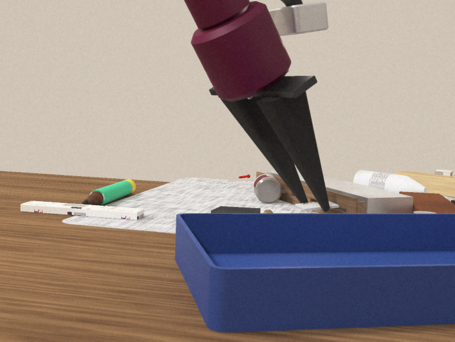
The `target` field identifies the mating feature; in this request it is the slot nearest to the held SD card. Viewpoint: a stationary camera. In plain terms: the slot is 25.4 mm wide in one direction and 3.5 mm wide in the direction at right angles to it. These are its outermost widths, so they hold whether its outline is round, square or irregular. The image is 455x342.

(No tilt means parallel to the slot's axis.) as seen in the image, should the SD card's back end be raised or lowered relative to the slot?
it should be raised.
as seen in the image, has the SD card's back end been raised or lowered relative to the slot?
it's been lowered.
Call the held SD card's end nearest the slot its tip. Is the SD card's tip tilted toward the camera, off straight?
Yes.
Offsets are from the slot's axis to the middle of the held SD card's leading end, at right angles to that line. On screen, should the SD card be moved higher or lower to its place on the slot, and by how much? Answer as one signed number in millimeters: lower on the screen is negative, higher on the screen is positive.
-4.3 mm
